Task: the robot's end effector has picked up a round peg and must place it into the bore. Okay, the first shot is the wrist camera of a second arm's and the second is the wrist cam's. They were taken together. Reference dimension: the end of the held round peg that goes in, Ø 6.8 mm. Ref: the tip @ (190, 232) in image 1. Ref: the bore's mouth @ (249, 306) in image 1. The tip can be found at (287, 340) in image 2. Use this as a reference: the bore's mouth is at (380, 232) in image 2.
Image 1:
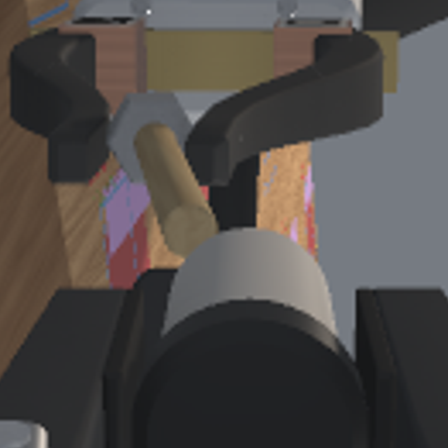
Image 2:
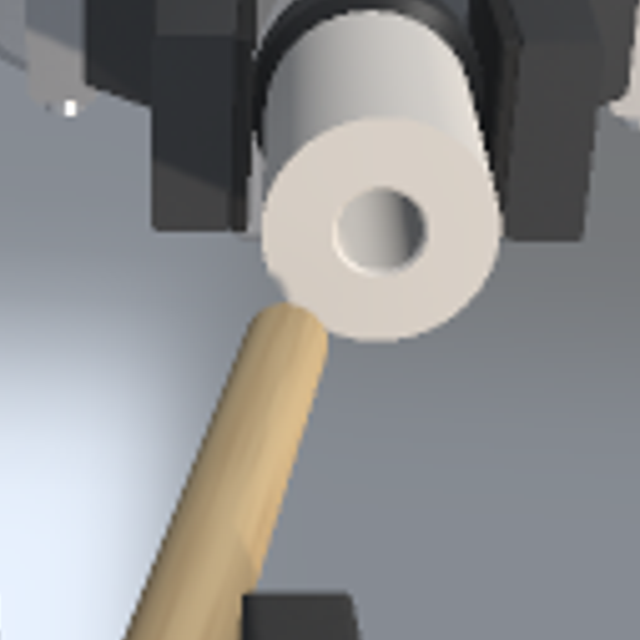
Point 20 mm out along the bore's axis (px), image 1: (249, 260)
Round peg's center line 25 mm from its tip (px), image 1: (172, 188)
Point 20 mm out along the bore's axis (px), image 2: (390, 333)
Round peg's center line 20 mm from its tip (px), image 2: (248, 450)
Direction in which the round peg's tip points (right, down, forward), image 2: [0.21, -0.47, 0.86]
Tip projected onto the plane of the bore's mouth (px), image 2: (287, 320)
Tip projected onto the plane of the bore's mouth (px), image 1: (189, 241)
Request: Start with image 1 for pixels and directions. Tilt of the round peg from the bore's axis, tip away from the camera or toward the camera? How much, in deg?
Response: Toward, 1°
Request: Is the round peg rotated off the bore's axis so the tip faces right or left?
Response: Right
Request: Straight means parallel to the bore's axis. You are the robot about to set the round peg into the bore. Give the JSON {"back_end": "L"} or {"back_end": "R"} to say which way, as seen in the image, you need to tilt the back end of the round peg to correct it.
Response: {"back_end": "R"}
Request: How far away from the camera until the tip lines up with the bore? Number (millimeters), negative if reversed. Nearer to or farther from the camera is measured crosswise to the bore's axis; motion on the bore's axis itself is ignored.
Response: 7.4
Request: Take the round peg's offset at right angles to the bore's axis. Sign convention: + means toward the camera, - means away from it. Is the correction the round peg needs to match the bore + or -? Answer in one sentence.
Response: The correction is -.
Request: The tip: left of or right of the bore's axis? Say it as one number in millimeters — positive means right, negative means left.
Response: -7.7
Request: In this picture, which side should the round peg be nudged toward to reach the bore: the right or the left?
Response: It should be nudged toward the right.
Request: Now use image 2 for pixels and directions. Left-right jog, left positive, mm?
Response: -7.8 mm
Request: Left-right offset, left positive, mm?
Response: 7.8 mm
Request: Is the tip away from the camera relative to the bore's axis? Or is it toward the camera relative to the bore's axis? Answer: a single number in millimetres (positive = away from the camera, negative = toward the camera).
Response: 7.3
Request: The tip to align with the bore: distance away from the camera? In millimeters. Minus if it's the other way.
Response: -7.3
